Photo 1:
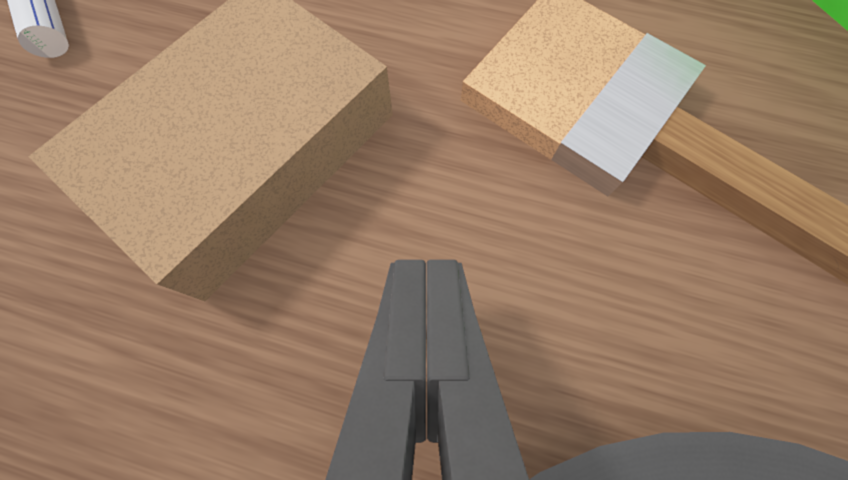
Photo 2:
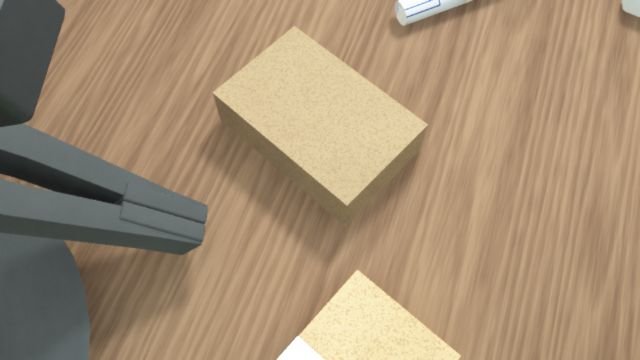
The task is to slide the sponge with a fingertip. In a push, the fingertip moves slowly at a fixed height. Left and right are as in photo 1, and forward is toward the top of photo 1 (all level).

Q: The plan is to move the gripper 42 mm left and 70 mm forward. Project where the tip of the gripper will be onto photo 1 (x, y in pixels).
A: (312, 102)

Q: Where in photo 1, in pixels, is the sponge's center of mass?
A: (232, 133)

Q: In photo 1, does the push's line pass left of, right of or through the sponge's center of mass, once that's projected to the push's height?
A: Right of it

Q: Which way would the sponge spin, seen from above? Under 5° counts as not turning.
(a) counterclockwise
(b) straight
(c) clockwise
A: a

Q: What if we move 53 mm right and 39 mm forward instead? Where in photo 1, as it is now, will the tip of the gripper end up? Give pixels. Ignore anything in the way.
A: (579, 179)

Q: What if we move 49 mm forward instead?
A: (425, 153)

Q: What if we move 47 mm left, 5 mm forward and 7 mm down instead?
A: (285, 281)
